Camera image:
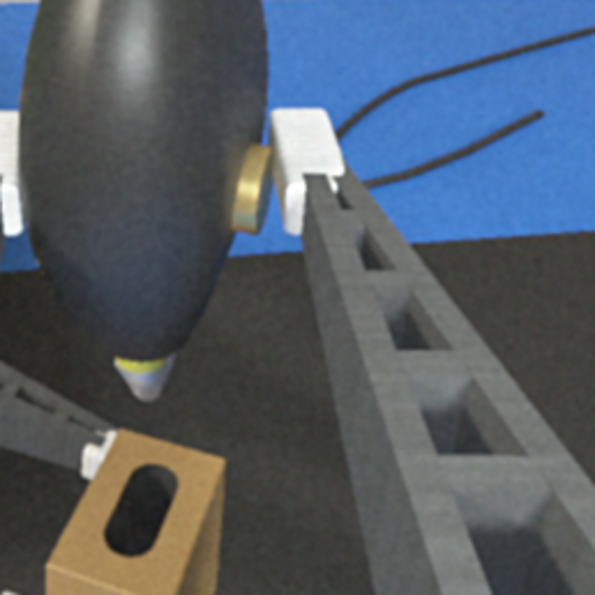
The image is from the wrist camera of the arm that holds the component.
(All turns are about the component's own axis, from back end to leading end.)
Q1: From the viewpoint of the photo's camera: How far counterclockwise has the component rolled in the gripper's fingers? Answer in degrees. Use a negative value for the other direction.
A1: -18.7
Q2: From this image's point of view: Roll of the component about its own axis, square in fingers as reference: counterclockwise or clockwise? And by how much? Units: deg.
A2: clockwise, 18.7 degrees
